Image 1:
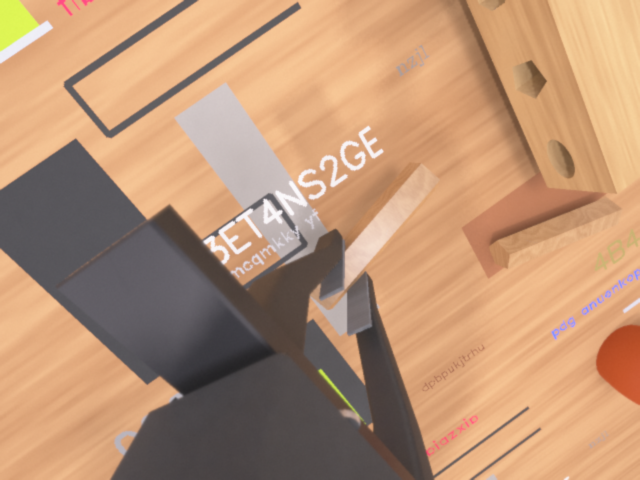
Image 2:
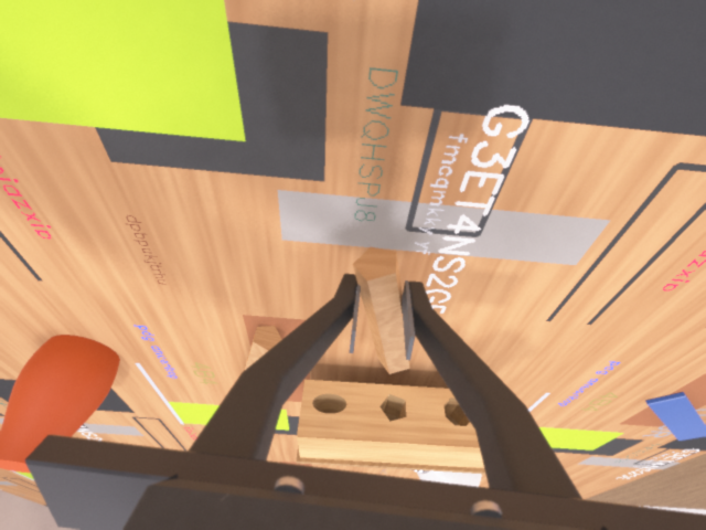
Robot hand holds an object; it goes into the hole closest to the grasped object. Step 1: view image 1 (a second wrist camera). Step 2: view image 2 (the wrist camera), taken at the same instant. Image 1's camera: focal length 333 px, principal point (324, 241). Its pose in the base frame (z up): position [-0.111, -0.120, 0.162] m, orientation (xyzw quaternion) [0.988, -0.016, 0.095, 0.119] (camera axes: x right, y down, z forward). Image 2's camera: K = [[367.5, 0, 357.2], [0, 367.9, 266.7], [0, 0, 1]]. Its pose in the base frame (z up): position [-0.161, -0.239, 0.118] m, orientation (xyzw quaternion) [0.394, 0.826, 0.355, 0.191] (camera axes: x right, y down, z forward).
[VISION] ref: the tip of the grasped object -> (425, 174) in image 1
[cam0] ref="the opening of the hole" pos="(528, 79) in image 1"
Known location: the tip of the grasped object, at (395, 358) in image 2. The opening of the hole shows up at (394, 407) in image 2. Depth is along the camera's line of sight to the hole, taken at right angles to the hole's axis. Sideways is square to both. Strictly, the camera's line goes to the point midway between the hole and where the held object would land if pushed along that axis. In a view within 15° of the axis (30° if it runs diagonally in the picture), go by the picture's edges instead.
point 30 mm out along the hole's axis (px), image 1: (470, 121)
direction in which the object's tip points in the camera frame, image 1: [0.65, -0.76, -0.04]
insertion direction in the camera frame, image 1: [0.81, -0.59, 0.02]
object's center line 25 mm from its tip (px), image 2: (390, 331)
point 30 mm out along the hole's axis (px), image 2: (402, 386)
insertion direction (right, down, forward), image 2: [-0.07, 0.67, 0.74]
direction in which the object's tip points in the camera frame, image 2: [0.17, 0.66, 0.73]
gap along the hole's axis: 56.4 mm
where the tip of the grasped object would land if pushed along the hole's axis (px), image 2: (382, 404)
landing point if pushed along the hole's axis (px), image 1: (531, 96)
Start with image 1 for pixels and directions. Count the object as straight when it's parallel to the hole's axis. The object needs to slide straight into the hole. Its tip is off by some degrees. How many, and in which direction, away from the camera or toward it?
4 degrees, toward the camera.
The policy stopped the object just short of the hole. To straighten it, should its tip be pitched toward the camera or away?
Its tip should be pitched away from the camera.
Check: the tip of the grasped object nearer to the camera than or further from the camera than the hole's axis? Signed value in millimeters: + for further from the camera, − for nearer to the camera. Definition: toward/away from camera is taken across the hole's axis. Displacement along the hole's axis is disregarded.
+3.8
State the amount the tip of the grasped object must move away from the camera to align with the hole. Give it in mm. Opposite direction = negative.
-3.8
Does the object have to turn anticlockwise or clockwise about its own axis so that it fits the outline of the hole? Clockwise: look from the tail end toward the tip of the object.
anticlockwise
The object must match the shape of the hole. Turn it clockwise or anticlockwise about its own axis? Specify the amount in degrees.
3 degrees anticlockwise
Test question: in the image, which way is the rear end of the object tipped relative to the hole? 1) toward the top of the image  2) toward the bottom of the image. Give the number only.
2
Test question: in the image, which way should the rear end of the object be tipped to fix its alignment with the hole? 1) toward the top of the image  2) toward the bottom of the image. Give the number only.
1
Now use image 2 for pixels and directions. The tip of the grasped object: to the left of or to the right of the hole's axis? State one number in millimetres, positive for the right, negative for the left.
-7.5
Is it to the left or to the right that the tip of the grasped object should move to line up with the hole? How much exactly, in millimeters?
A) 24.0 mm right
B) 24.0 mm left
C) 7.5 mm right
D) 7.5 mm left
C
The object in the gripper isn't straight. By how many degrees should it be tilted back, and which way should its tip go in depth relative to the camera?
5°, tip toward the camera
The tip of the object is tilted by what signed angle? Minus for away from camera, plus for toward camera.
-5°
